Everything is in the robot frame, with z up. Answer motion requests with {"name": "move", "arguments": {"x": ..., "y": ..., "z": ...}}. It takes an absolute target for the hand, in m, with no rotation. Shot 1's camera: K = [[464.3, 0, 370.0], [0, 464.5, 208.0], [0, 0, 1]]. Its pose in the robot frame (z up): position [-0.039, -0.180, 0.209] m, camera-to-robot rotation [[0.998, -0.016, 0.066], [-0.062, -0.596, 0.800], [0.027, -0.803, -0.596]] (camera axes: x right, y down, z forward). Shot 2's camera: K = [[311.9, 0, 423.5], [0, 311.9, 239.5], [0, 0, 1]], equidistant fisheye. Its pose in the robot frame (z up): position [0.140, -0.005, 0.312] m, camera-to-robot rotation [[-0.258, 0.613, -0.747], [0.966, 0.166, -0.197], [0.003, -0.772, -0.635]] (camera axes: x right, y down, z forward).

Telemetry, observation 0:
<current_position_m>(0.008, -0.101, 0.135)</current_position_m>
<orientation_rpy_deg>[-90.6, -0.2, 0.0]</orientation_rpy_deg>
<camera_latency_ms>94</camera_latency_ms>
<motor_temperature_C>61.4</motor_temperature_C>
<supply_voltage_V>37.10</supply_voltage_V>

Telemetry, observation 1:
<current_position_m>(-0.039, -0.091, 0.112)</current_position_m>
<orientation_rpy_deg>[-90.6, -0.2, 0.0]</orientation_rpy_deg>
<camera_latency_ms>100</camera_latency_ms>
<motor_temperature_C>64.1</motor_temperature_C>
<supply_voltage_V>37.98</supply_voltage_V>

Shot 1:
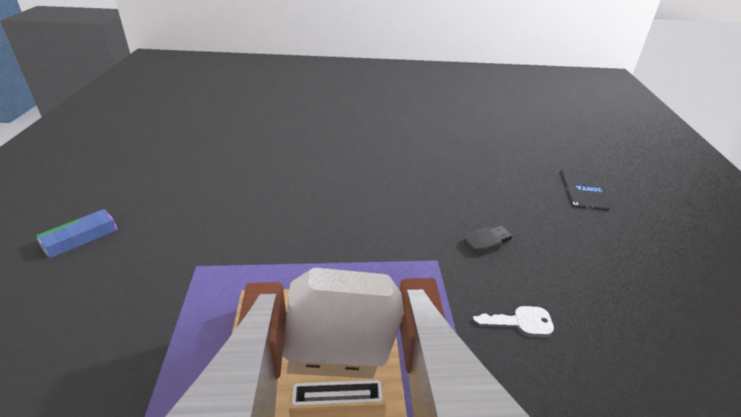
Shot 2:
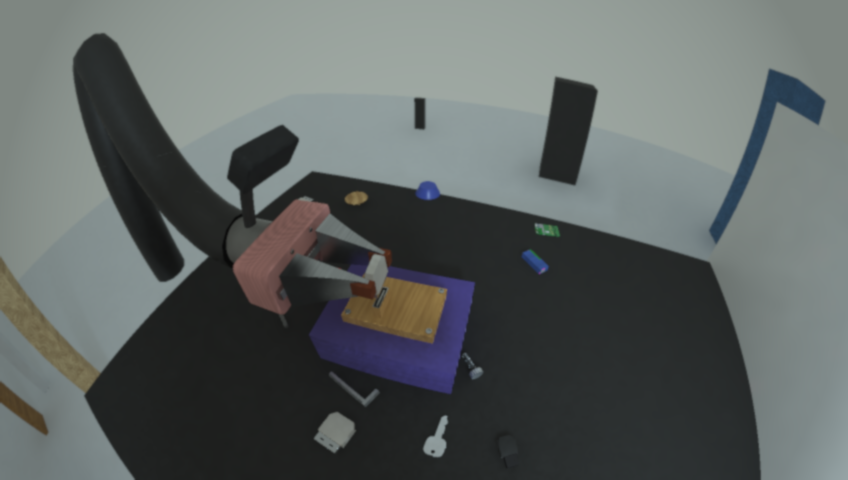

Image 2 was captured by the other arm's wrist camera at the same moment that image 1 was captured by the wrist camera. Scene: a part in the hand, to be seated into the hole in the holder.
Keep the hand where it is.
{"name": "move", "arguments": {"x": -0.039, "y": -0.091, "z": 0.112}}
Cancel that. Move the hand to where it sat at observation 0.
{"name": "move", "arguments": {"x": 0.008, "y": -0.101, "z": 0.135}}
